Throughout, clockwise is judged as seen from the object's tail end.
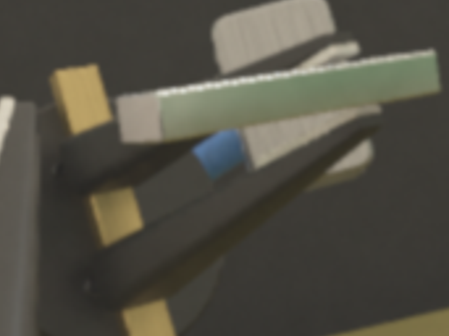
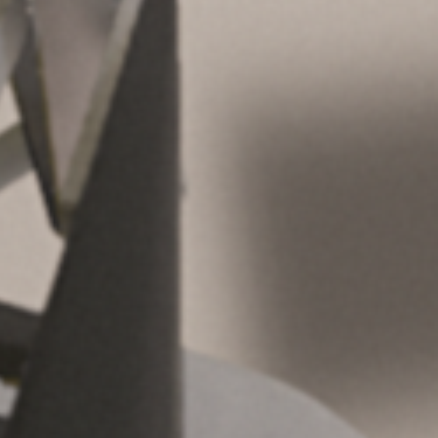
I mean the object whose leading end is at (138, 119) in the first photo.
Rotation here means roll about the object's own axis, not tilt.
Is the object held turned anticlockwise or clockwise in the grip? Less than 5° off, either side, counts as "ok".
anticlockwise
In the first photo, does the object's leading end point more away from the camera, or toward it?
toward
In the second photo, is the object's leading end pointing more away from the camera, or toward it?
away
